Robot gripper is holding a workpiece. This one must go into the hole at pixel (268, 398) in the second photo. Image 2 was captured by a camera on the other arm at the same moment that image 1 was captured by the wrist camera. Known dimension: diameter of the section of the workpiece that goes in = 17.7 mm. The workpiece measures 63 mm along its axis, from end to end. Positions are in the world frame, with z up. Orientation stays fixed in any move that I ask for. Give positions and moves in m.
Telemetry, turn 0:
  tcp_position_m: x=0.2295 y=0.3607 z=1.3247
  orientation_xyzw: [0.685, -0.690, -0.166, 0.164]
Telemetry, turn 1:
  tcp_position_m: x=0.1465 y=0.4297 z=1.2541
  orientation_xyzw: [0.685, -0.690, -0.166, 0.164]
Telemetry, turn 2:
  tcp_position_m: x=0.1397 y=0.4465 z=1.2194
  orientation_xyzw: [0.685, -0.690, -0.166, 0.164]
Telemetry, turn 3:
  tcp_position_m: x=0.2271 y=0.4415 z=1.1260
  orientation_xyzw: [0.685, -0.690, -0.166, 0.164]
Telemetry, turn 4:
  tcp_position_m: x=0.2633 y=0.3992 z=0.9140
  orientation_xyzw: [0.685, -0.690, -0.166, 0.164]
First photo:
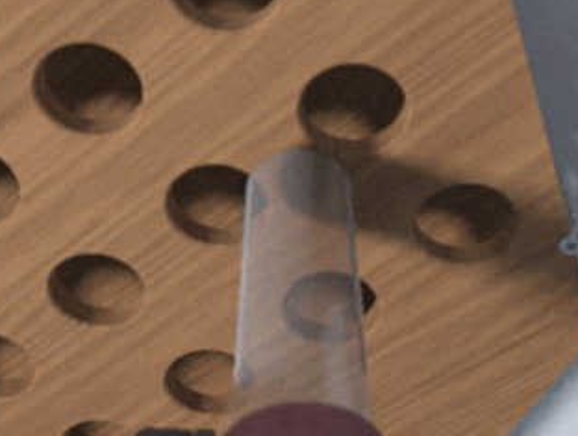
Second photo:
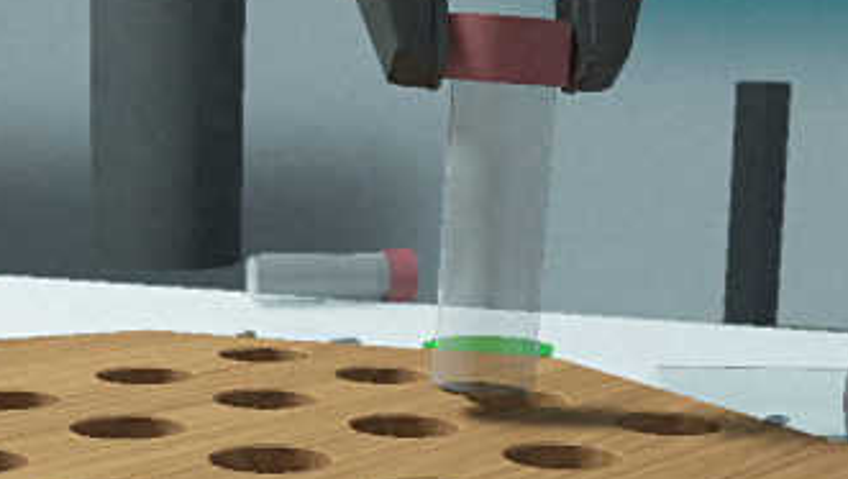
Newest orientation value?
[0.685, -0.690, -0.166, 0.164]
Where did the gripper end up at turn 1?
x=0.1465 y=0.4297 z=1.2541
